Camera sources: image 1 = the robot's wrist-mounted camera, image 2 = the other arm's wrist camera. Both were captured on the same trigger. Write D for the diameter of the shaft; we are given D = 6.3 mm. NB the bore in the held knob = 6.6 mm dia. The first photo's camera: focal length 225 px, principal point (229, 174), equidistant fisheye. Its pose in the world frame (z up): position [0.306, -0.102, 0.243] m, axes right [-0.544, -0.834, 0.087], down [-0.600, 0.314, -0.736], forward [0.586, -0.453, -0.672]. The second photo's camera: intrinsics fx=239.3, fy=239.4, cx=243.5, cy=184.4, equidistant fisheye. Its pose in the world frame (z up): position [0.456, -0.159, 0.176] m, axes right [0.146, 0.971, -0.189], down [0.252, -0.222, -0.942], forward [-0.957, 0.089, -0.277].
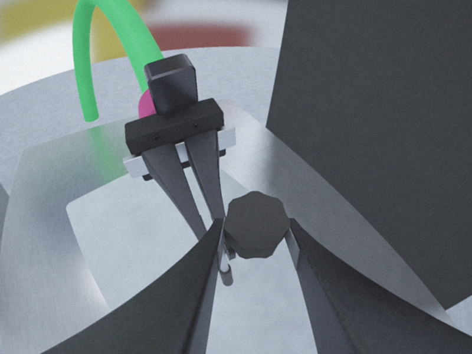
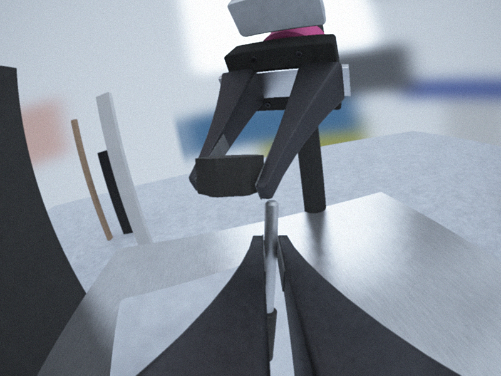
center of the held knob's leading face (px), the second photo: (231, 190)
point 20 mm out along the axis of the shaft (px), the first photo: (212, 217)
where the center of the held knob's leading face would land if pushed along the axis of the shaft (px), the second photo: (231, 196)

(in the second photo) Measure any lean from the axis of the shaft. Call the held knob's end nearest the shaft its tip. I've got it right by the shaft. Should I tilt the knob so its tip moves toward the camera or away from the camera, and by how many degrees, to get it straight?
Tip away from the camera, 4°

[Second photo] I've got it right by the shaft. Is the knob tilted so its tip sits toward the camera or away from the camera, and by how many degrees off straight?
Tip toward the camera, 4°
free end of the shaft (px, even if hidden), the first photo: (216, 235)
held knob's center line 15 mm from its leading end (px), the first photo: (257, 219)

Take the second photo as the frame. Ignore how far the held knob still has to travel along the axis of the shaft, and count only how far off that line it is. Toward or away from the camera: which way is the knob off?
Away from the camera

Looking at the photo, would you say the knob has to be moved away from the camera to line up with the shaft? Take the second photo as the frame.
No
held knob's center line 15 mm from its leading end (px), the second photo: (229, 158)
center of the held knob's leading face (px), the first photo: (253, 232)
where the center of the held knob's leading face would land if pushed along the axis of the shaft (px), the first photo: (253, 234)
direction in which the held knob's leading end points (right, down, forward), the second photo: [0.04, 0.99, 0.16]
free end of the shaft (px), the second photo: (271, 201)

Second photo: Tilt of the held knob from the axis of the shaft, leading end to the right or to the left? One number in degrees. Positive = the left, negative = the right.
-2

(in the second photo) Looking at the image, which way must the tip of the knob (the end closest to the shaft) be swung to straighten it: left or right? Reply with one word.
left
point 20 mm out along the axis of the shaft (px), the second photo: (272, 155)
